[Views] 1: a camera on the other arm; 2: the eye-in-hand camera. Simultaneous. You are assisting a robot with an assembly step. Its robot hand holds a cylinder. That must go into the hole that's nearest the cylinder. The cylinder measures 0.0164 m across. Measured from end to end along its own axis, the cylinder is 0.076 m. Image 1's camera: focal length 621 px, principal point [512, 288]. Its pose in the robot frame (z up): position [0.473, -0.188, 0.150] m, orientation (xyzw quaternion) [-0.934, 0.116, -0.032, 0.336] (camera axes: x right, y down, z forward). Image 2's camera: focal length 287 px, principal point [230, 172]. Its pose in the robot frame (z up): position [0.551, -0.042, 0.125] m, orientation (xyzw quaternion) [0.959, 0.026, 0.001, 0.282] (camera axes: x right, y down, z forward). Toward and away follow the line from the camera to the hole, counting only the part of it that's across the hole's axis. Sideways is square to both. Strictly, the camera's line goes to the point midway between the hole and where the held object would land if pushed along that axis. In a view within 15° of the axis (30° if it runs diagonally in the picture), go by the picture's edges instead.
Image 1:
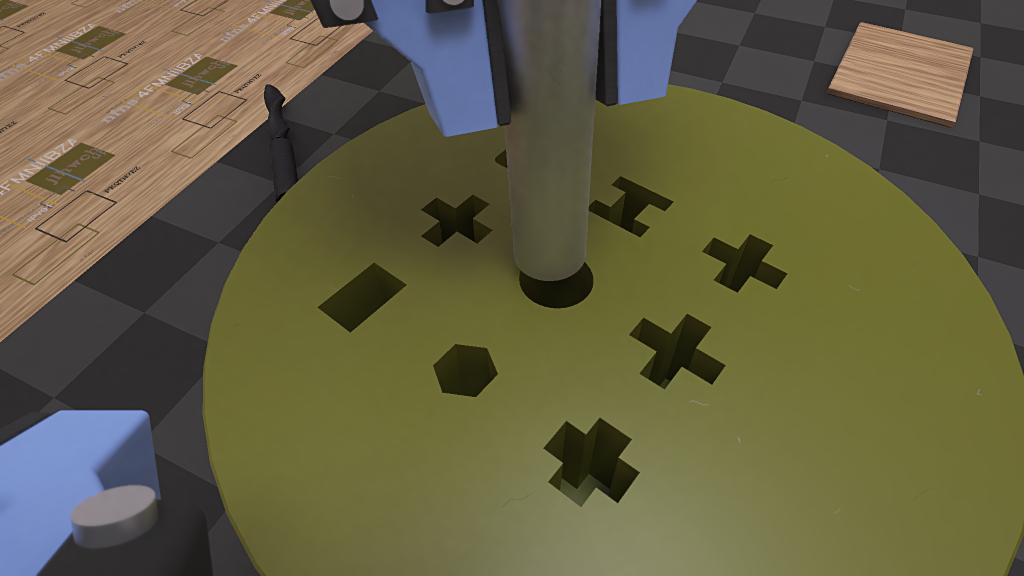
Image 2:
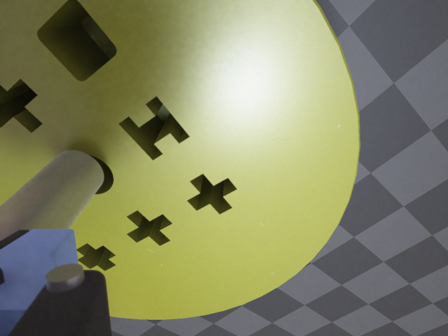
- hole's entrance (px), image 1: [556, 278]
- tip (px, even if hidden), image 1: [549, 255]
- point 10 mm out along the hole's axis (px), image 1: [558, 249]
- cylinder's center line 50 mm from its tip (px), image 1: [548, 56]
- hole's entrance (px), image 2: [89, 175]
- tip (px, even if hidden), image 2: [80, 170]
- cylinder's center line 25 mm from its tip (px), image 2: [34, 220]
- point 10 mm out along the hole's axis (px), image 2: [76, 191]
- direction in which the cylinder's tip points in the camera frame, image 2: [0.05, -0.54, 0.84]
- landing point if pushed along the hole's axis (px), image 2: [85, 164]
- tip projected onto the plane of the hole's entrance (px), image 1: [549, 265]
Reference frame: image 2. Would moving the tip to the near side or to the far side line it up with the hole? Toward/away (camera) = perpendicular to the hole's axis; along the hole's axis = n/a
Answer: far side
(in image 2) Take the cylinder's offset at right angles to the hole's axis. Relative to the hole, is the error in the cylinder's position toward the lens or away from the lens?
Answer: Toward the lens
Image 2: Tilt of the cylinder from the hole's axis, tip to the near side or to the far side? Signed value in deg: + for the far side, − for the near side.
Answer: -1.5
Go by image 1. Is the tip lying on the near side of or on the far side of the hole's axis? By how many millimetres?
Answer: far side, 4 mm
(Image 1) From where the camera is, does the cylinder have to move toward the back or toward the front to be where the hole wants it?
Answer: front
